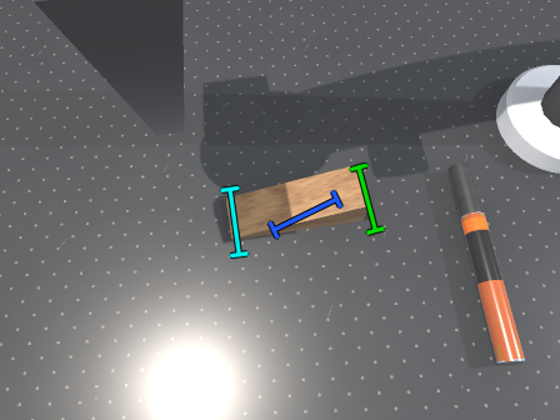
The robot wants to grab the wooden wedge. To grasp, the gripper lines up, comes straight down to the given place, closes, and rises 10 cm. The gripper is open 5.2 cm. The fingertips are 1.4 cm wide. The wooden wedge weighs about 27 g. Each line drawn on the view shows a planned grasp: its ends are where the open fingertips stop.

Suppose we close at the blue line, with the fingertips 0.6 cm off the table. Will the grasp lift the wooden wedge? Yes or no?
No
